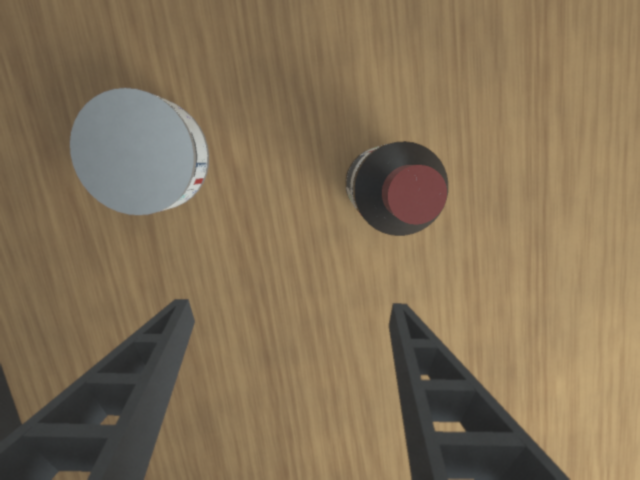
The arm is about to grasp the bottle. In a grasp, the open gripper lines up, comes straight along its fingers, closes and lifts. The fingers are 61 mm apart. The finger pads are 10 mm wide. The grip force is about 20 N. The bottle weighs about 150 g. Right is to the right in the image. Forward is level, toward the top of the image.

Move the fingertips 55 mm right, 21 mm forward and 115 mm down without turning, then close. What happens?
It's held firmly, and lifts cleanly.

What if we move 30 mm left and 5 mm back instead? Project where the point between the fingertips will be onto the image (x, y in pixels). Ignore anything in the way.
(194, 326)

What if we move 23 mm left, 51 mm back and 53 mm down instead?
(254, 366)

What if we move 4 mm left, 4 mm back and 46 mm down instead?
(291, 278)

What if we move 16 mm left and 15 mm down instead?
(248, 295)

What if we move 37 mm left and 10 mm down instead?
(183, 300)

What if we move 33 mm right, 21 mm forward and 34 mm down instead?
(382, 227)

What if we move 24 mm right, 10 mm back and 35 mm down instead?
(356, 301)

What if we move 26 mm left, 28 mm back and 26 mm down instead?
(232, 352)
